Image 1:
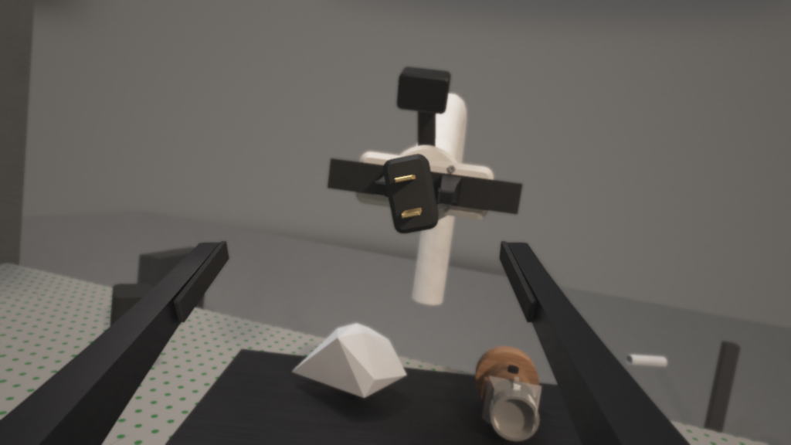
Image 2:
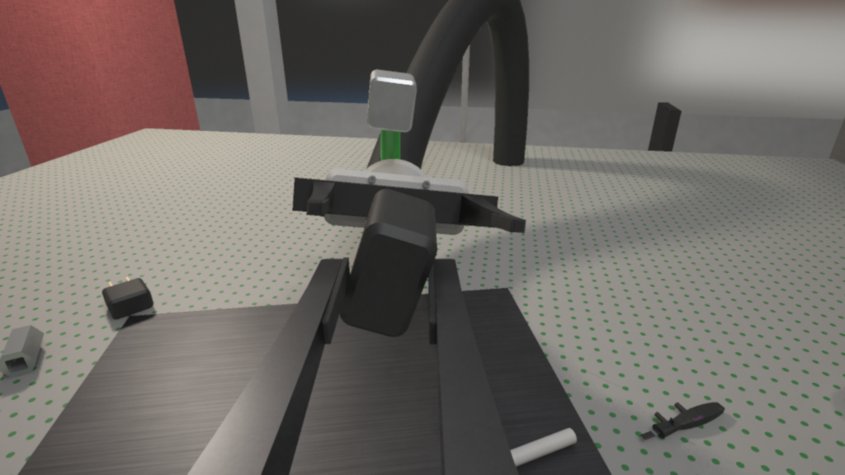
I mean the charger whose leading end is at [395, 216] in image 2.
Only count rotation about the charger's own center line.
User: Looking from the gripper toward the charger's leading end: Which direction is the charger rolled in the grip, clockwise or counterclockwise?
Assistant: clockwise
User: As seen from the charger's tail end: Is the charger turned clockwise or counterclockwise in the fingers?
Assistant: clockwise
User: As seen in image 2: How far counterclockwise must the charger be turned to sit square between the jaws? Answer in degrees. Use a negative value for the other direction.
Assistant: 18.6
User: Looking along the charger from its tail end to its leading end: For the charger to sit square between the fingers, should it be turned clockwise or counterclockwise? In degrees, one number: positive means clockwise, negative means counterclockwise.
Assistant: -18.6
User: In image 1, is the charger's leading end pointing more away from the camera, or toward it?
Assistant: toward
